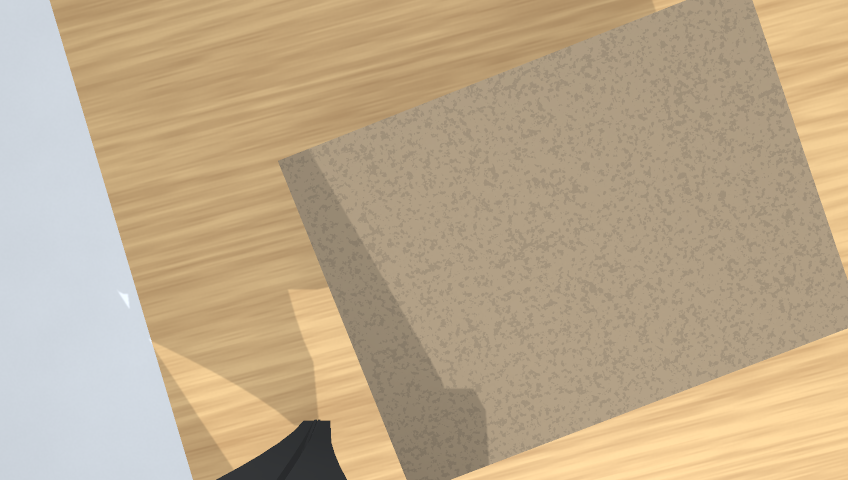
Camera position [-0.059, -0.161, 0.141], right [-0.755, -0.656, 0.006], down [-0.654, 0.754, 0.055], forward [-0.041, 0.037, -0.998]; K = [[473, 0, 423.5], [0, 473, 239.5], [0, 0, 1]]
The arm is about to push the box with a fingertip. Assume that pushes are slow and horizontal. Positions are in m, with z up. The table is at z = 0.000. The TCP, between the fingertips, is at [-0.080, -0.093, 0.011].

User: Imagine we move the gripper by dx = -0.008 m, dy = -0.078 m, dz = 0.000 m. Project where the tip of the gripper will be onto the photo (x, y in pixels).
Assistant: [522, 255]

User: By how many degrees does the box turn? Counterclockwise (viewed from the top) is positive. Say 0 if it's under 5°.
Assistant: 0
